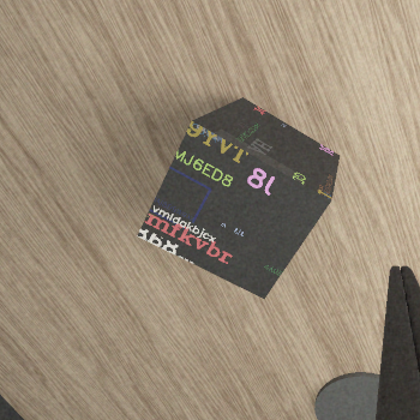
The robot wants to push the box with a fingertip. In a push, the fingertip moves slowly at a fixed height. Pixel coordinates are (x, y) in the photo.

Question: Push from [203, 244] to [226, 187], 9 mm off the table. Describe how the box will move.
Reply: It slides, and turns clockwise by about 10° (seen from above).
